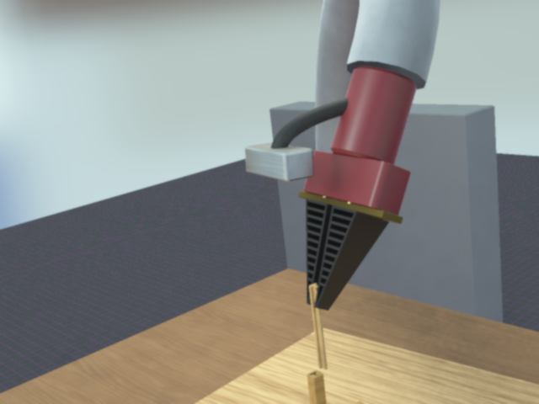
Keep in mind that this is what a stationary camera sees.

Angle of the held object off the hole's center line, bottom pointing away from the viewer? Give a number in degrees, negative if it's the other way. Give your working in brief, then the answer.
If it were straight, the held object would be seen about 63° from end-on
It's seen about 61° from end-on
Its back end leans 63 - 61 = 2° toward the viewer, so its bottom points away from the viewer
Answer: 2

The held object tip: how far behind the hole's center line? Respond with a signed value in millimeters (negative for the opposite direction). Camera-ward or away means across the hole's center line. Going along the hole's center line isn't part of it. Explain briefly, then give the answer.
Bottom at [324, 368], hole at [315, 374]
Gap along the axis ≈ 1.9 mm
Pushed straight in, it lands at [324, 370]
Its miss has a component of 3.1 px away from the viewer
Scale that way ≈ 0.54 px/mm
Offset = 3.1 / 0.54 = 5.7 mm
Answer: 5.7

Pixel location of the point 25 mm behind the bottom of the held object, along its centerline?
[321, 342]

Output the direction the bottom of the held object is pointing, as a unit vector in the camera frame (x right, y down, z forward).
[0.12, 0.95, 0.28]

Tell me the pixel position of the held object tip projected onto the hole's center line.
[314, 372]
